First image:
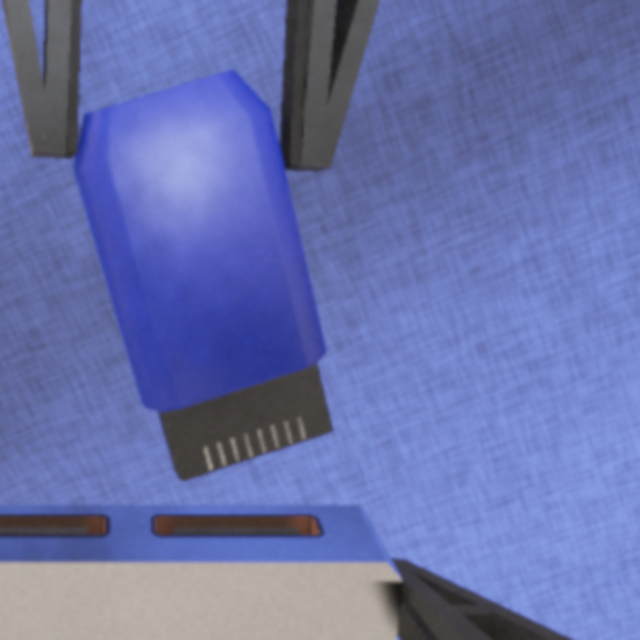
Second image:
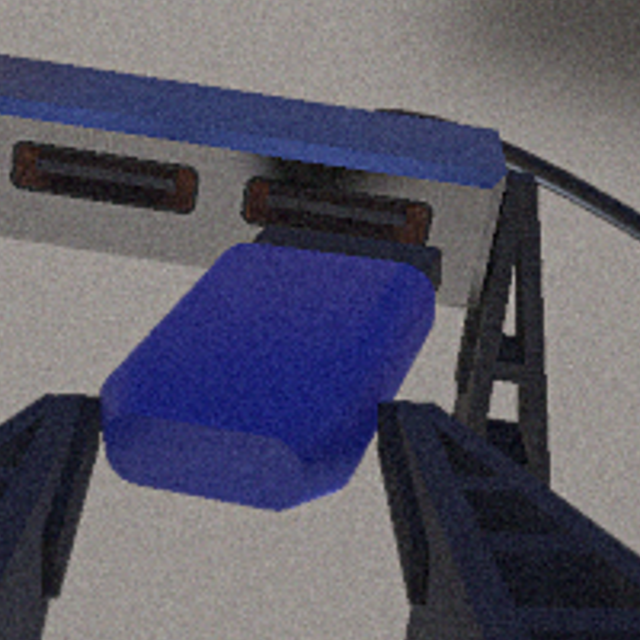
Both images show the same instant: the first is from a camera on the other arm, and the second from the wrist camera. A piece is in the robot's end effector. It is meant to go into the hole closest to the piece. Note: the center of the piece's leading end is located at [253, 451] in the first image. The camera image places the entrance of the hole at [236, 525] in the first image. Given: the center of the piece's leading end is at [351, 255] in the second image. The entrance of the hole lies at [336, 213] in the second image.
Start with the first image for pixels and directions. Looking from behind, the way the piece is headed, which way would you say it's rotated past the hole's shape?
Counterclockwise.

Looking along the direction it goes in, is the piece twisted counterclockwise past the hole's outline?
Yes.

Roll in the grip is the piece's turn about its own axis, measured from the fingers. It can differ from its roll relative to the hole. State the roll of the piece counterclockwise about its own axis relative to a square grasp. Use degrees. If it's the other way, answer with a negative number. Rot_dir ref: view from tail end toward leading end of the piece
+1.6

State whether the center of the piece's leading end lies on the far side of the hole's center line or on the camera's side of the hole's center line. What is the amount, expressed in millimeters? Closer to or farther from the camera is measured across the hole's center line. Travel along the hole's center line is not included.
Far side, 0.7 mm

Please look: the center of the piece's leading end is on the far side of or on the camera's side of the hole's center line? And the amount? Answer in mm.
Far side, 0.7 mm

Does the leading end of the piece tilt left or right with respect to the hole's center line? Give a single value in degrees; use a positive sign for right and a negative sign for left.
+16.2

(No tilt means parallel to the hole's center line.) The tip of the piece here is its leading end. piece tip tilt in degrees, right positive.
16.2
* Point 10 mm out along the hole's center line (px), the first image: [239, 463]
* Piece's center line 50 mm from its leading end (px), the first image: [161, 102]
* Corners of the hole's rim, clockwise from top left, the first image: [155, 516], [313, 516], [320, 535], [156, 535]
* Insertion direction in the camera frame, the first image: [0.00, 0.94, 0.33]
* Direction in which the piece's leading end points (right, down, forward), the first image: [0.28, 0.92, 0.27]
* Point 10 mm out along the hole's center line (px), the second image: [334, 249]
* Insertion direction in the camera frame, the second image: [0.07, -0.38, 0.92]
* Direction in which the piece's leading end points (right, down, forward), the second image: [0.34, -0.28, 0.90]
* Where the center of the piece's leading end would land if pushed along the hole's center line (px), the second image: [352, 213]
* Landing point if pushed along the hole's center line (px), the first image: [249, 524]

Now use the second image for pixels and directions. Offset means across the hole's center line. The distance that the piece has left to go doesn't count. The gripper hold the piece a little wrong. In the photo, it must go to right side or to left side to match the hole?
Left side

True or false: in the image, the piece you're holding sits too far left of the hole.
False
